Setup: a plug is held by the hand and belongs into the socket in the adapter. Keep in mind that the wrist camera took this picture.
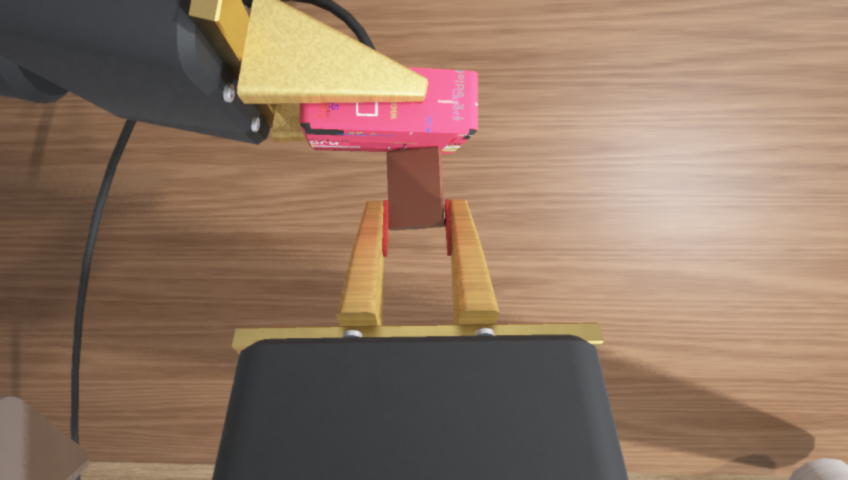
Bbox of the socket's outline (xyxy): [349, 141, 407, 147]
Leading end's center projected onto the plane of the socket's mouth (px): (413, 148)
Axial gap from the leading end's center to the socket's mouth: 0.9 mm
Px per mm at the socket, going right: 3.0
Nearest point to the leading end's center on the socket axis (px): (377, 147)
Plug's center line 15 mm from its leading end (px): (415, 193)
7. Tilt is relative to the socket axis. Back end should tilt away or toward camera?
away
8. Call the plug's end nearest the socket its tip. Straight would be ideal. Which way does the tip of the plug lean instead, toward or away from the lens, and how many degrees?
Away from the lens, 7°
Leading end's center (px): (413, 151)
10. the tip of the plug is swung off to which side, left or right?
left
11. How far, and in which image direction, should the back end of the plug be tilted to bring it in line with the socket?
2° to the left
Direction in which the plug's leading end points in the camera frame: [-0.04, -0.99, 0.11]
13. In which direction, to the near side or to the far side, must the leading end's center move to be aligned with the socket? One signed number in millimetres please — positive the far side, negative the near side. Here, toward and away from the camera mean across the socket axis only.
-5.3
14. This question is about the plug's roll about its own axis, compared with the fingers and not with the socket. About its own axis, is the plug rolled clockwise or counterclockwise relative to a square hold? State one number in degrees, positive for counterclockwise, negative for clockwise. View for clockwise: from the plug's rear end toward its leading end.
12
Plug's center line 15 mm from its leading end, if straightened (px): (413, 194)
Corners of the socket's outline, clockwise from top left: (349, 141), (407, 143), (405, 147), (349, 145)
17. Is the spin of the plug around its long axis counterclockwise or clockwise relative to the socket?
Counterclockwise
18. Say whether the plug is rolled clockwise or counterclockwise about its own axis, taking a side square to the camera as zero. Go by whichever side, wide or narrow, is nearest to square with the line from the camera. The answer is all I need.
Counterclockwise
